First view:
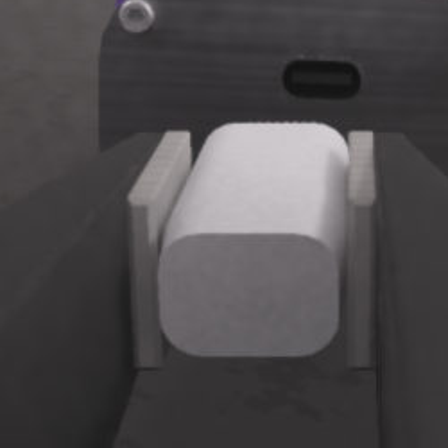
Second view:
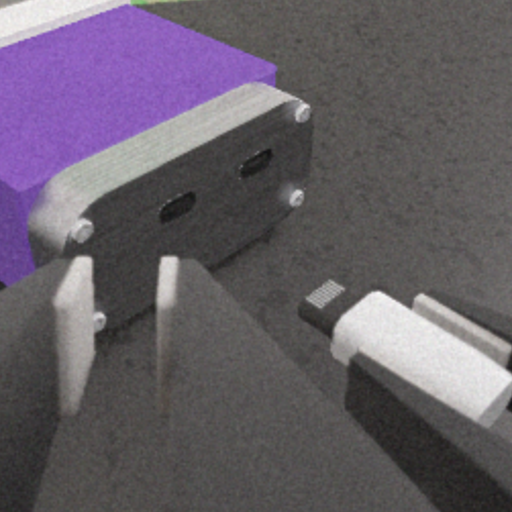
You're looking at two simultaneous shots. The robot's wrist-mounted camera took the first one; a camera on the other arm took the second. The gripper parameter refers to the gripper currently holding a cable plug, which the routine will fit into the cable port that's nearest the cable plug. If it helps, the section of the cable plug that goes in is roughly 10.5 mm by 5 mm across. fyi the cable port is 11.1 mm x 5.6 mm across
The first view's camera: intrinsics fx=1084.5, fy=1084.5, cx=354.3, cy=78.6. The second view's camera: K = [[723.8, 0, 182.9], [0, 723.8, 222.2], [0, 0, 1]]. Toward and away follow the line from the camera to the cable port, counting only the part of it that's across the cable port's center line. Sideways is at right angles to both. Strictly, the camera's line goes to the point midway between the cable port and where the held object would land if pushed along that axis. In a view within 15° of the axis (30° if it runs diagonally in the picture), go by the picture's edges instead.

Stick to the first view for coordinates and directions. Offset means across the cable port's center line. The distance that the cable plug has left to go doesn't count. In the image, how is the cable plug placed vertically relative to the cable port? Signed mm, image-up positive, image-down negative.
+3.3 mm

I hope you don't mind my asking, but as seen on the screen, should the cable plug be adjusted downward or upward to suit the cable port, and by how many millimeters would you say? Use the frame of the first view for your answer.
Downward, 3.3 mm

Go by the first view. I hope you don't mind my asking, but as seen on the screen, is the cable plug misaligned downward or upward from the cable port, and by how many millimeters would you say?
Upward, 3.3 mm

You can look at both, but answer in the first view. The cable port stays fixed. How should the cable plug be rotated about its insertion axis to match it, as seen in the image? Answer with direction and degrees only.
clockwise 2.6 degrees

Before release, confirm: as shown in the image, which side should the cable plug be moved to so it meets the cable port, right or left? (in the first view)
Right
